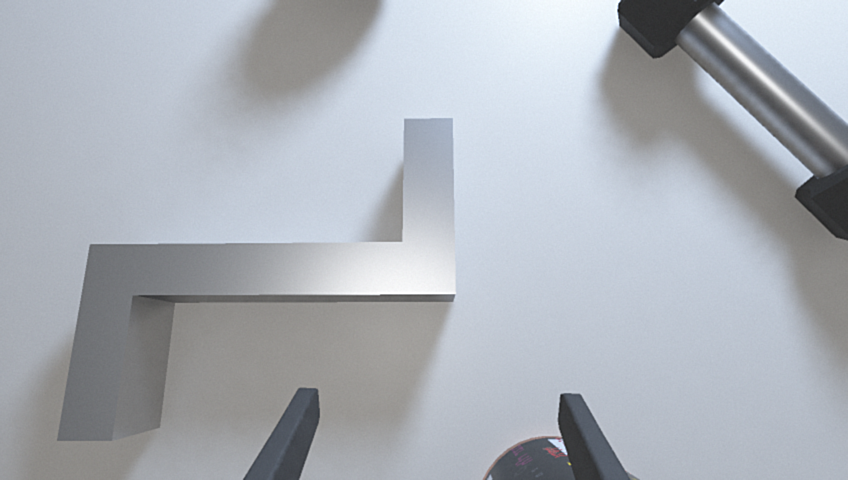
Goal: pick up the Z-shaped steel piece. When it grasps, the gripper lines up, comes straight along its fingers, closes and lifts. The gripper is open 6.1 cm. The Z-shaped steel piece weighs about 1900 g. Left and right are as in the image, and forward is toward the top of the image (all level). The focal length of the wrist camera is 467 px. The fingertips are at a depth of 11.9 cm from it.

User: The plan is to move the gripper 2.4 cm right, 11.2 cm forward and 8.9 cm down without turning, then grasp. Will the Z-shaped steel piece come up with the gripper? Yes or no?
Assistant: No

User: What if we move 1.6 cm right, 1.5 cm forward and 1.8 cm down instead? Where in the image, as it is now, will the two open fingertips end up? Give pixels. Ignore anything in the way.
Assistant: (388, 343) and (593, 346)

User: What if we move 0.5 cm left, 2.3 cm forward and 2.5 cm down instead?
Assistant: (325, 317) and (517, 320)

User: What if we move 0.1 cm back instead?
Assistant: (319, 406) and (558, 411)

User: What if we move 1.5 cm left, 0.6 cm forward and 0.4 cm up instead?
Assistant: (259, 379) and (502, 384)
